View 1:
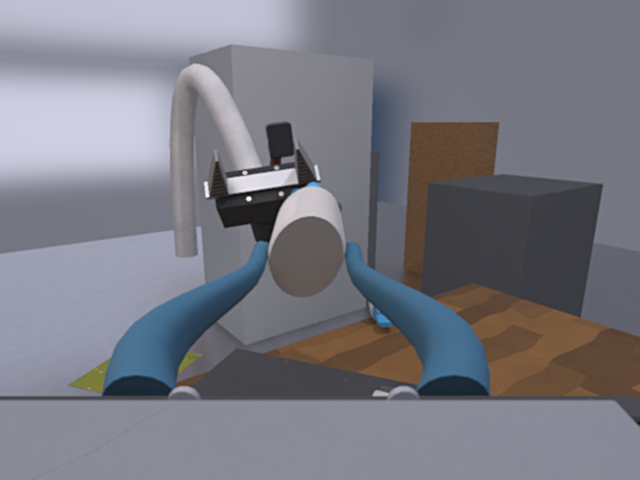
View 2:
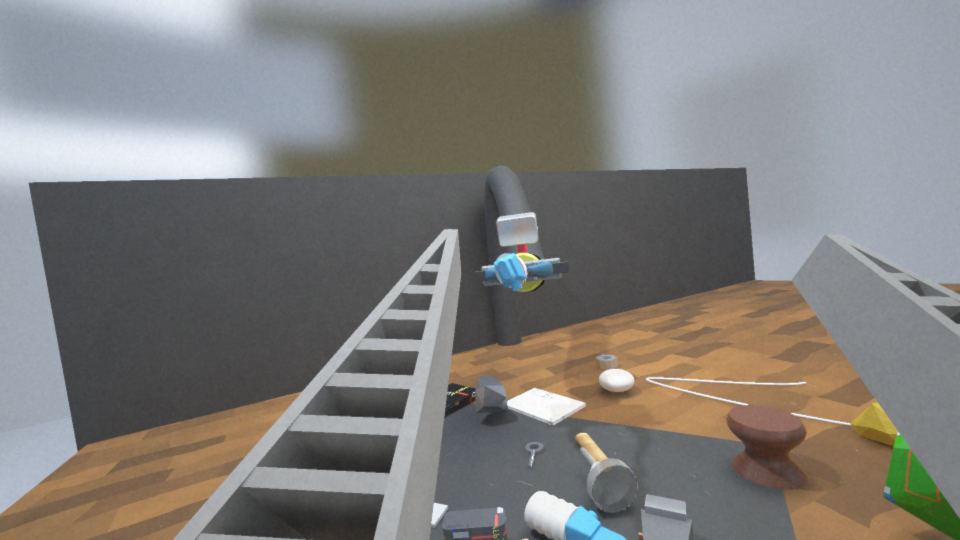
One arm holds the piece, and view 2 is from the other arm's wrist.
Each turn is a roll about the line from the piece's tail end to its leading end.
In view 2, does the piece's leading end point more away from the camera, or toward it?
toward

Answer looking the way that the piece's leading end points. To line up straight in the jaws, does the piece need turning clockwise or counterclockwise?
counterclockwise

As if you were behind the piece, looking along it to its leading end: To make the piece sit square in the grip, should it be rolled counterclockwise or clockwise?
counterclockwise

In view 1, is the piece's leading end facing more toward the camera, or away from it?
away

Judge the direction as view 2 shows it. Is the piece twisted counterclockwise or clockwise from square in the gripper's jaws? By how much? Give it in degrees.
19 degrees counterclockwise

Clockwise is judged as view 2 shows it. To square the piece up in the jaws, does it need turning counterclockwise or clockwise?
clockwise
